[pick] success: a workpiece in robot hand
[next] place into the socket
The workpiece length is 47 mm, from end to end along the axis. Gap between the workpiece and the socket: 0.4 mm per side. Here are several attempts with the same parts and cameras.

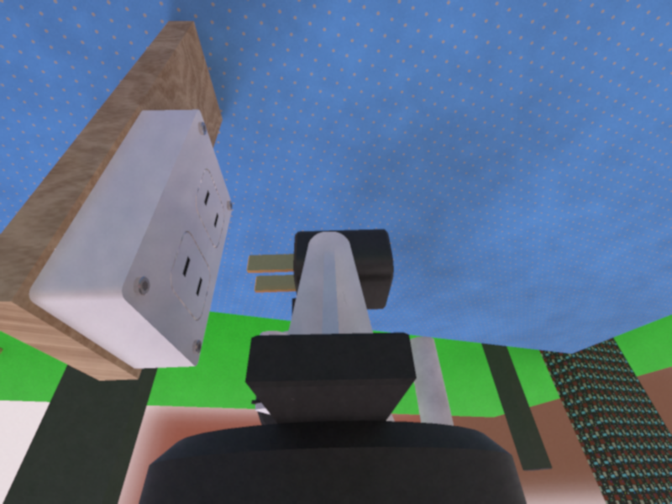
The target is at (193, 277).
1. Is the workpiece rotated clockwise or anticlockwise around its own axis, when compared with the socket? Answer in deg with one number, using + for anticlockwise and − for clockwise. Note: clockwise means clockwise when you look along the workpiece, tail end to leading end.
0.0
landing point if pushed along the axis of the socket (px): (193, 276)
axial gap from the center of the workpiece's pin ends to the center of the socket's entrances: 20 mm

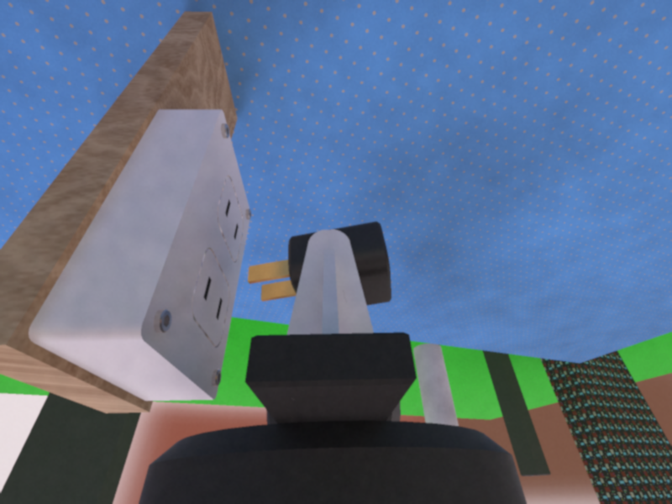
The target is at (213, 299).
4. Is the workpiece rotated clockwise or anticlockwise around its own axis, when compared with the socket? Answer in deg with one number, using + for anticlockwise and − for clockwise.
0.0
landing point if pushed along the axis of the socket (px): (229, 284)
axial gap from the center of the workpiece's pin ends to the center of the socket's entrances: 9 mm

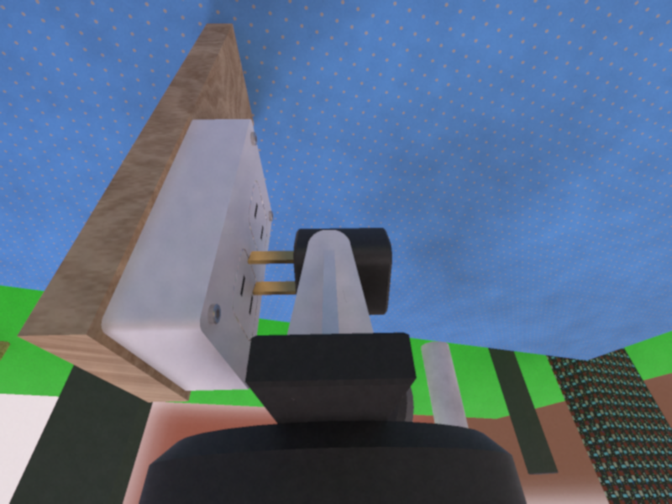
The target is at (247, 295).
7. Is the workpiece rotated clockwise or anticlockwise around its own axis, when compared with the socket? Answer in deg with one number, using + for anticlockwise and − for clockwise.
-24.1
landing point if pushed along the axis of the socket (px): (251, 273)
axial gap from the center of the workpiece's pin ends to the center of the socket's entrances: 0 mm

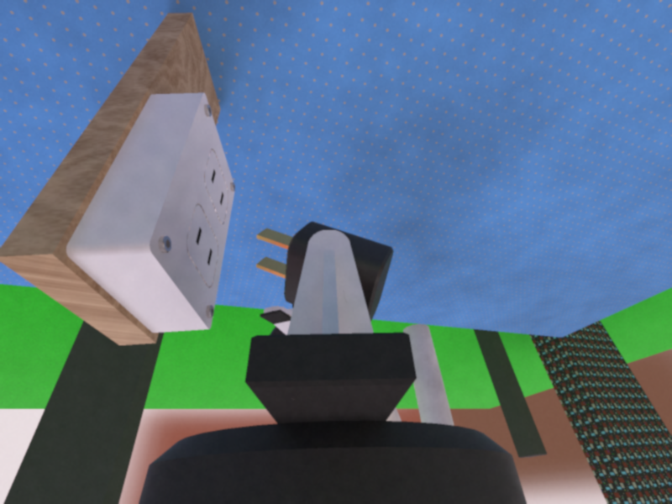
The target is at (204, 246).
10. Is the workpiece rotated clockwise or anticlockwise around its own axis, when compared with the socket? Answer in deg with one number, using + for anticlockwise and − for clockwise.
-22.3
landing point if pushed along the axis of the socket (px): (203, 250)
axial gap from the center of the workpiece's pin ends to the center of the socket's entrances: 21 mm

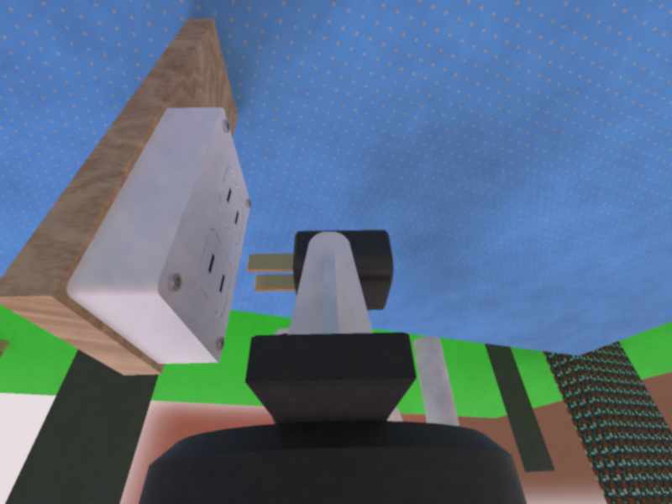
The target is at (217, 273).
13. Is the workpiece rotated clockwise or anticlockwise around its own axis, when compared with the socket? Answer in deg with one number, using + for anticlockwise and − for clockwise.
0.0
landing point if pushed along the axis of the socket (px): (217, 273)
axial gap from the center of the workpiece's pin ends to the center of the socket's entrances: 12 mm

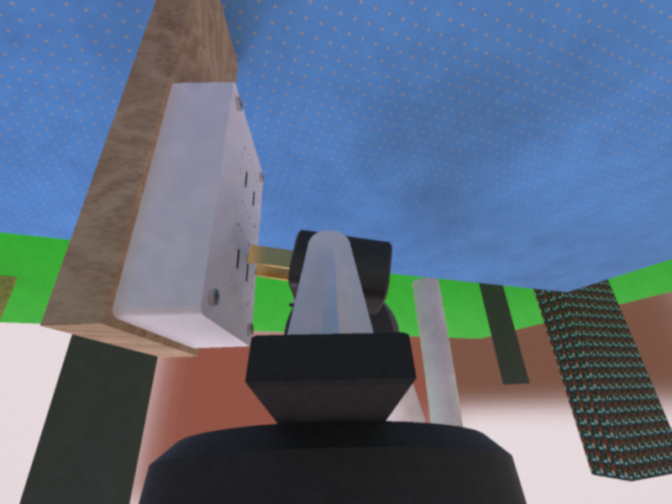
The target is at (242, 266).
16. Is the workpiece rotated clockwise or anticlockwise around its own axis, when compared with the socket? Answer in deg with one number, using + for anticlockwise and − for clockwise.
+0.7
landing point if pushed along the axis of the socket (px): (243, 261)
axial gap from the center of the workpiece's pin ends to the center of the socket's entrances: 3 mm

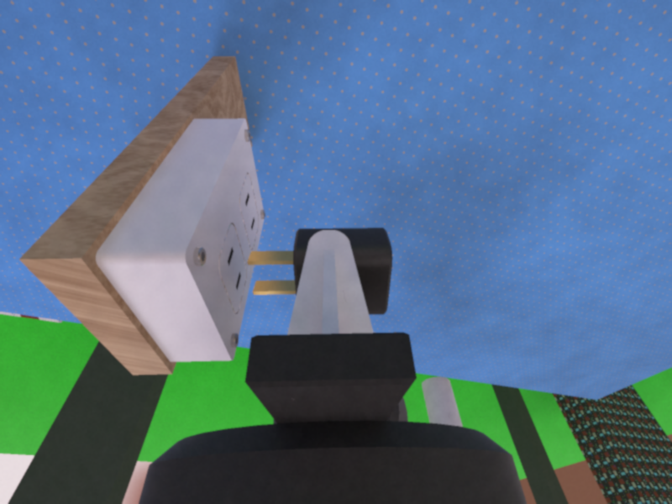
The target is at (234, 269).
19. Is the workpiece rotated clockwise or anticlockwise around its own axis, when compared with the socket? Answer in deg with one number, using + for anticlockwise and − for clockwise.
-12.4
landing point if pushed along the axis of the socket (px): (234, 273)
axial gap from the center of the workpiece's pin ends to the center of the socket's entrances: 6 mm
